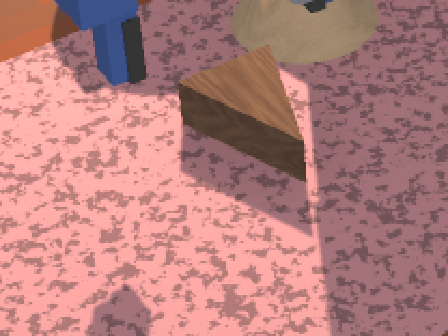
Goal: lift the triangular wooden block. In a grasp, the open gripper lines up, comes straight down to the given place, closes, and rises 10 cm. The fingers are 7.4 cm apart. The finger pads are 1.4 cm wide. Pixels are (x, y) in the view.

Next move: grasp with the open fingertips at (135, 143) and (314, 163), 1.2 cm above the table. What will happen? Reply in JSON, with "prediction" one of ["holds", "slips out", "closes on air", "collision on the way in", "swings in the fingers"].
{"prediction": "holds"}
